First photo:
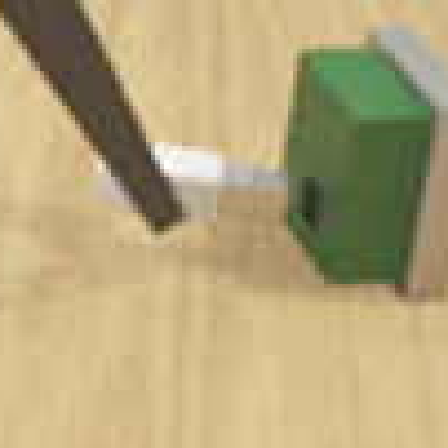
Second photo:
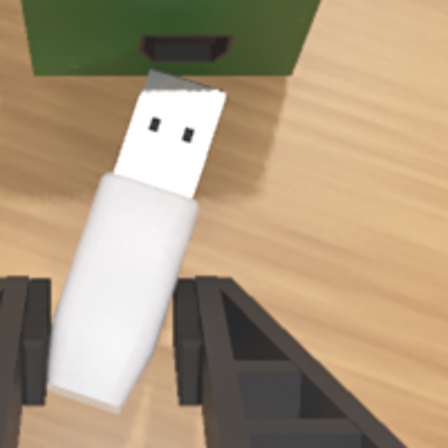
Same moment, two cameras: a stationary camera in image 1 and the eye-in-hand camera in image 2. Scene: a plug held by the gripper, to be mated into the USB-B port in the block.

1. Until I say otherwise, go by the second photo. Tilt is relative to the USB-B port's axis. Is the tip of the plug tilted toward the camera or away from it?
away

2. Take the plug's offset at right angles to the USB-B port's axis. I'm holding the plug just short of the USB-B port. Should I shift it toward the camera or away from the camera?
I should shift it away from the camera.

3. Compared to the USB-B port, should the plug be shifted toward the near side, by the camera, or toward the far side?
Toward the far side, 1 mm.

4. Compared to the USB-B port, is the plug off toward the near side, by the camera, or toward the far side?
Toward the near side, 1 mm.

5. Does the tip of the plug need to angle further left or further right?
Further left
